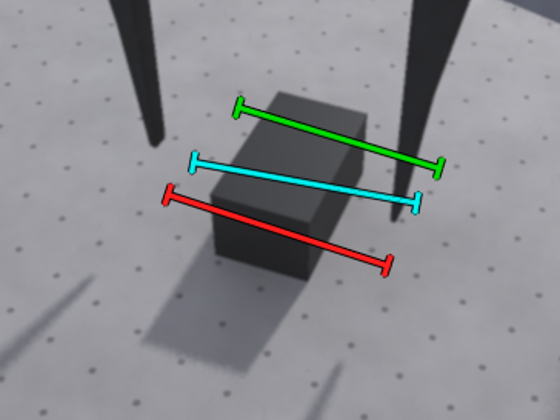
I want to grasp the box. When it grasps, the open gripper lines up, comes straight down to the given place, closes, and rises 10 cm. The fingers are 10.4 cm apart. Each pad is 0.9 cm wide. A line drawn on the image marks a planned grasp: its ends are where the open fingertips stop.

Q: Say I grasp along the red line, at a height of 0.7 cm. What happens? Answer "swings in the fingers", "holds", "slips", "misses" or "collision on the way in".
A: holds
